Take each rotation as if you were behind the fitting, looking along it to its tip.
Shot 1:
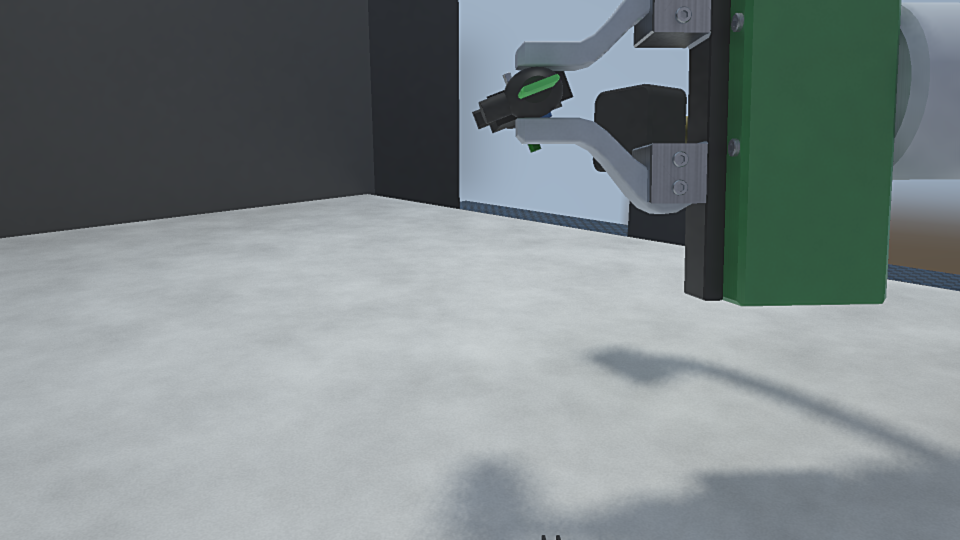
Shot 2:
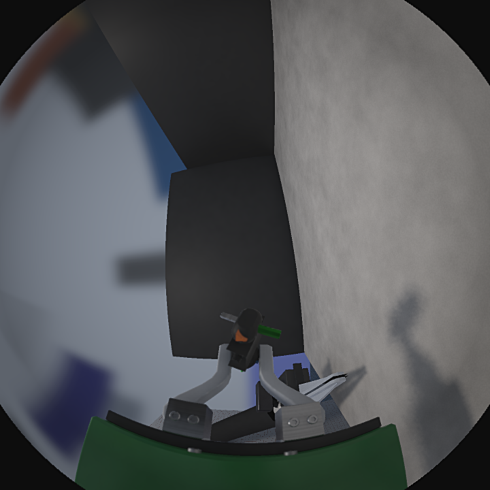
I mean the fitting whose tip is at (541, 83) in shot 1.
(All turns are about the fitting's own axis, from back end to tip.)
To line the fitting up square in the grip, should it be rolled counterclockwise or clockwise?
counterclockwise

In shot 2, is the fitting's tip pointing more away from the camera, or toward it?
away
